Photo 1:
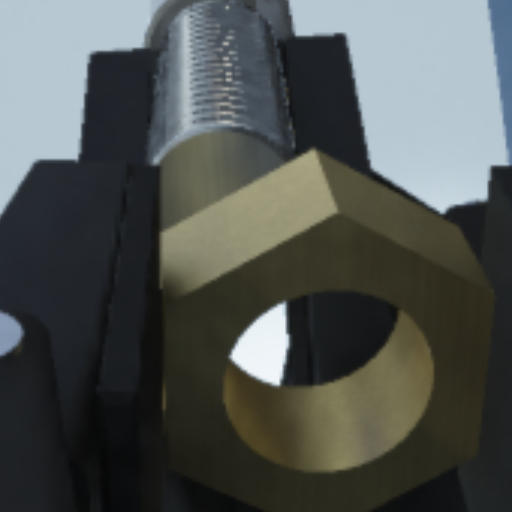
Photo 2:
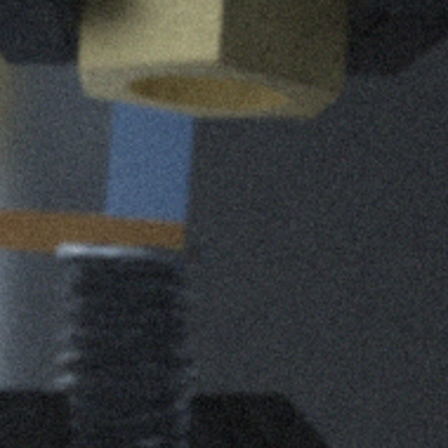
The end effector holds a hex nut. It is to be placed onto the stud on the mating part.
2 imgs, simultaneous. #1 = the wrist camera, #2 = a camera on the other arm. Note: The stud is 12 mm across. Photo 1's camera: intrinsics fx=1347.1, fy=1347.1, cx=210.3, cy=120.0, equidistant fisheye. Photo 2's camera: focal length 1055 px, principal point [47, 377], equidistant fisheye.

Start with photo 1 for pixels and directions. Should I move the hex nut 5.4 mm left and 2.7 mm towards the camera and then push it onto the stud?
Not yet. Swing the hex nut's rear end 4° left, pivoting on its leading end. Then make that move, and guide it straight on.
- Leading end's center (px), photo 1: [307, 305]
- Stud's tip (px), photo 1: [221, 200]
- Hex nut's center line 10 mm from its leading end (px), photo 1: [329, 382]
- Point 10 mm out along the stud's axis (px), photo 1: [222, 261]
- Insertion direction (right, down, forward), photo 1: [0.00, -0.35, 0.94]
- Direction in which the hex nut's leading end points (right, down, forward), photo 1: [-0.06, -0.33, 0.94]
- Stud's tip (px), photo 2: [130, 246]
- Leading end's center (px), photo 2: [206, 93]
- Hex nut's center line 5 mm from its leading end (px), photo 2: [211, 31]
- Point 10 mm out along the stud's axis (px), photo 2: [133, 120]
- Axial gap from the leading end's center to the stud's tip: 11.9 mm
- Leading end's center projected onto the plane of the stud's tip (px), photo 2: [204, 247]
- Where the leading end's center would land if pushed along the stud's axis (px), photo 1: [297, 228]
